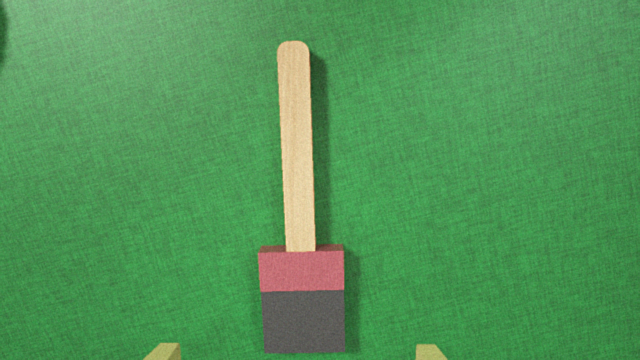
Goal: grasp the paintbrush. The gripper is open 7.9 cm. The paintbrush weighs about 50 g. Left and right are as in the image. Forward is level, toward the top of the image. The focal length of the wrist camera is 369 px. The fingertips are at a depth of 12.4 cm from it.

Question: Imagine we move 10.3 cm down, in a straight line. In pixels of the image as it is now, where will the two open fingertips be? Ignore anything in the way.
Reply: (244, 246) and (373, 247)

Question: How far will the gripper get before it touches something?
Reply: All the way

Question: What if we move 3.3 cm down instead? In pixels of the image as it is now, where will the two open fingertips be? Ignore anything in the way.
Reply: (210, 305) and (396, 306)

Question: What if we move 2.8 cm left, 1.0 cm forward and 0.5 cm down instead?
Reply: (101, 320) and (331, 322)

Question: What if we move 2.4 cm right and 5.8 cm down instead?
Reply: (273, 279) and (435, 280)

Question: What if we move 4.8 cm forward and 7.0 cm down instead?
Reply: (227, 179) and (385, 180)

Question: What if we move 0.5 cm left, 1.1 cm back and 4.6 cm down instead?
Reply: (210, 313) and (380, 314)
